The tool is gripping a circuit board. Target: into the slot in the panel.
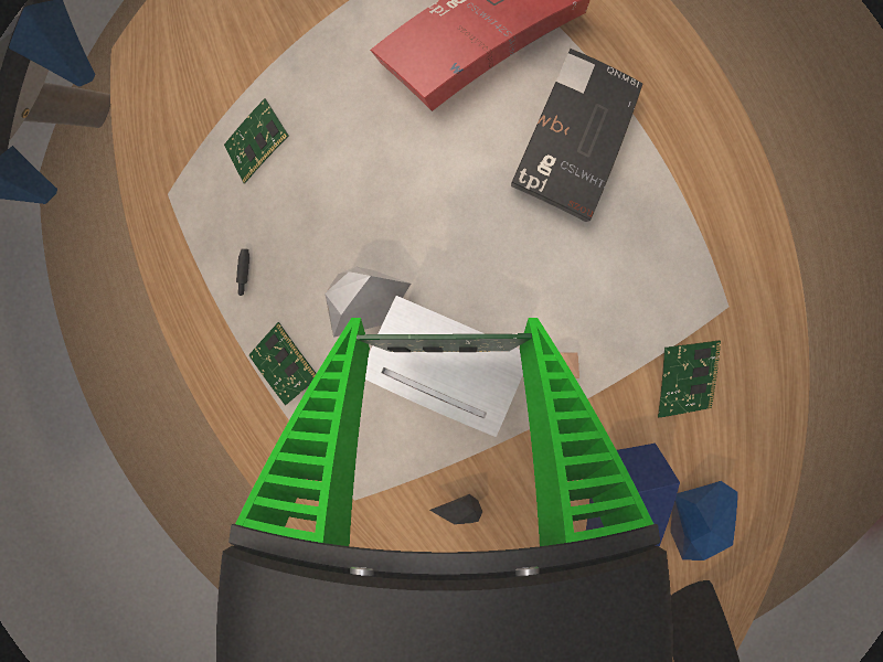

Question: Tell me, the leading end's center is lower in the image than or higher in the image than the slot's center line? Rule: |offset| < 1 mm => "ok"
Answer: Higher
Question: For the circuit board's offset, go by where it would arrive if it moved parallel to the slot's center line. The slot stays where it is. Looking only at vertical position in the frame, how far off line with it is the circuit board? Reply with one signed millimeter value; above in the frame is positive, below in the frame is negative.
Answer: +20.3 mm
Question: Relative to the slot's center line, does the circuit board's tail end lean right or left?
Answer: Left
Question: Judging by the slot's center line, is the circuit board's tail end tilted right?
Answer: No
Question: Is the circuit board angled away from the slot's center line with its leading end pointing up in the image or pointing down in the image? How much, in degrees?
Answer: Up, 0.9°
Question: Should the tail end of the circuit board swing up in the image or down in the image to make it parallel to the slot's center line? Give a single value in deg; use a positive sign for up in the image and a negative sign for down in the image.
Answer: 0.9
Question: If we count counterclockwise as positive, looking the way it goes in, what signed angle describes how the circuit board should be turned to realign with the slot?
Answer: -23.8°
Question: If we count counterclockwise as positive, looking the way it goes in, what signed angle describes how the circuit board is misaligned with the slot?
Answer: 23.8°
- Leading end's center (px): (449,350)
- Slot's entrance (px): (433,393)
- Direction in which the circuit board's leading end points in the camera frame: [0.05, 0.14, 0.99]
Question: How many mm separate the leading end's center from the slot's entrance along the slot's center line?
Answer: Hard to tell when looking along the axis: probably 9 to 26 mm. A side view would settle it.
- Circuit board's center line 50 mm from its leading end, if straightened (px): (451,334)
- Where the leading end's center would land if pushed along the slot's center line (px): (448,353)
